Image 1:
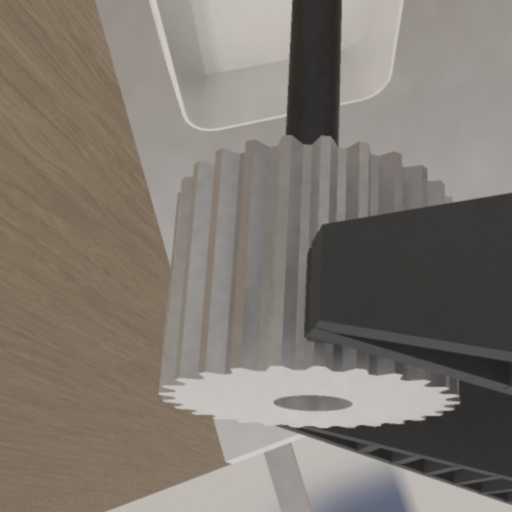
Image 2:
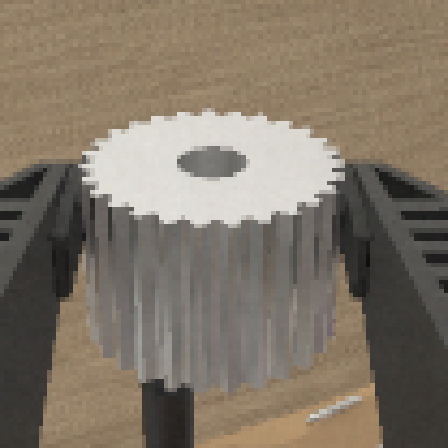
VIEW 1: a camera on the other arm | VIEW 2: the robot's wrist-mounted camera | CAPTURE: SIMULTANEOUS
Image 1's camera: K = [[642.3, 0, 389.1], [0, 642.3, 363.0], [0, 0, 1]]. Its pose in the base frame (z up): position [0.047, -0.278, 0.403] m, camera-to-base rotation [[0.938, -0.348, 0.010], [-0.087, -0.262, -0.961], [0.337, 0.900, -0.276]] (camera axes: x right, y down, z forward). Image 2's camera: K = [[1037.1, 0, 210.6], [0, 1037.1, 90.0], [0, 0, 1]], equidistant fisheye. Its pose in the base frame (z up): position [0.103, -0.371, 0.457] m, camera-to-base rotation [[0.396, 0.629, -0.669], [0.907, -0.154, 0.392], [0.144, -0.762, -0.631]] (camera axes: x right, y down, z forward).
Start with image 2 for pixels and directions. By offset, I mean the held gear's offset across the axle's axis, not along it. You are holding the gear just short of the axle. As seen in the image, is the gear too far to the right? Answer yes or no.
Yes
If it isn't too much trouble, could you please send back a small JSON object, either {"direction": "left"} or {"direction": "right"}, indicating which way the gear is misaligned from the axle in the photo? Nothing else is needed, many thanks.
{"direction": "right"}
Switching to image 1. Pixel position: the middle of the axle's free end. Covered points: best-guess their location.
[311, 172]
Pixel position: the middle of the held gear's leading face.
[319, 216]
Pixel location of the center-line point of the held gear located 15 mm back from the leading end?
[314, 367]
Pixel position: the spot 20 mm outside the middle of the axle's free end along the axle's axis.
[304, 353]
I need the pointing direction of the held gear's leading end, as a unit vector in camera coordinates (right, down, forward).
[0.00, -0.96, 0.26]
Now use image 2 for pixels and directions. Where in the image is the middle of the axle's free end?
[166, 376]
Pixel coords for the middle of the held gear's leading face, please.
[211, 318]
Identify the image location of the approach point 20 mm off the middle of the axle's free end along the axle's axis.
[162, 216]
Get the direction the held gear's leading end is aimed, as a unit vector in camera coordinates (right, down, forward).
[0.00, 0.93, 0.37]
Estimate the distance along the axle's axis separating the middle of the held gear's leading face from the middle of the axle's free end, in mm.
7.7 mm
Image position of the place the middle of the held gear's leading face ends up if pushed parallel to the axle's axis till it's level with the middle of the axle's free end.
[211, 376]
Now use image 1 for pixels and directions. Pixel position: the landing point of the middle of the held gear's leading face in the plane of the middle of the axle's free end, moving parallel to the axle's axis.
[321, 146]
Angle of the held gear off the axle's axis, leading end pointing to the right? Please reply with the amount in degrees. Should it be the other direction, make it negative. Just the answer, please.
0
